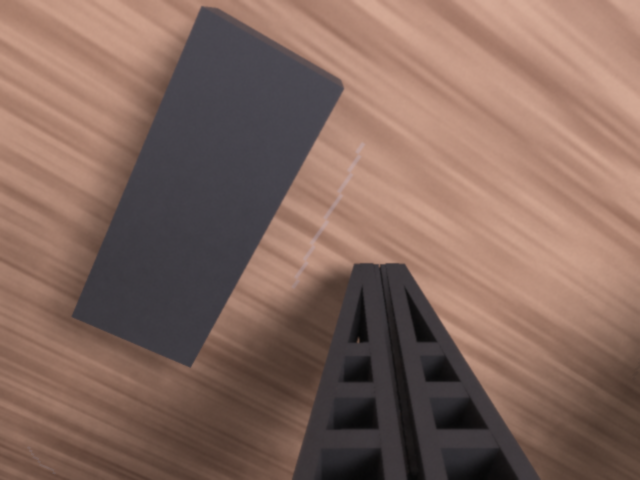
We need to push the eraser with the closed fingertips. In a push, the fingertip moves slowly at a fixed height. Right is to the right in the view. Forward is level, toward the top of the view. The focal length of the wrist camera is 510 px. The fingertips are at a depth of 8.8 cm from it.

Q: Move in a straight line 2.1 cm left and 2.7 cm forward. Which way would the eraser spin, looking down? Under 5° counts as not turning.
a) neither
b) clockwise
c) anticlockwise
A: c

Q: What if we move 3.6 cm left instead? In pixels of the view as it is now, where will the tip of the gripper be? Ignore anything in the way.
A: [166, 288]

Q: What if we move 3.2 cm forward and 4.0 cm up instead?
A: [451, 176]

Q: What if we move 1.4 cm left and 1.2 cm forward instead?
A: [295, 222]

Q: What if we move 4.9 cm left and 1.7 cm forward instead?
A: [73, 197]
